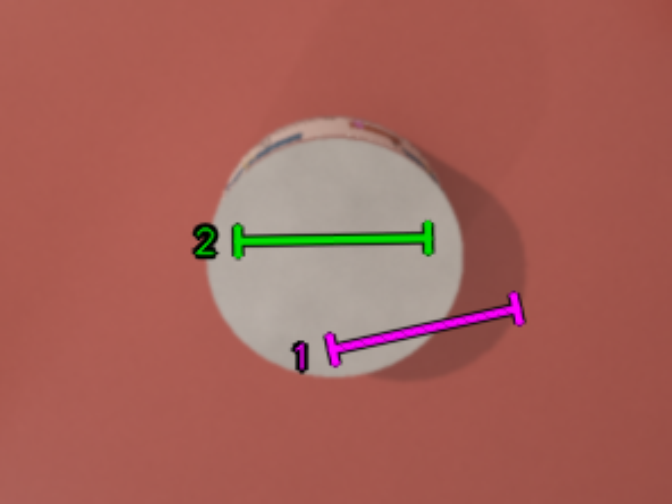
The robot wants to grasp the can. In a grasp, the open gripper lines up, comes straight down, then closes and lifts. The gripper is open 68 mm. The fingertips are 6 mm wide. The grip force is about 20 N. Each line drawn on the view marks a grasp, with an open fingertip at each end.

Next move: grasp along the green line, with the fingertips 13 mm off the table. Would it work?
No
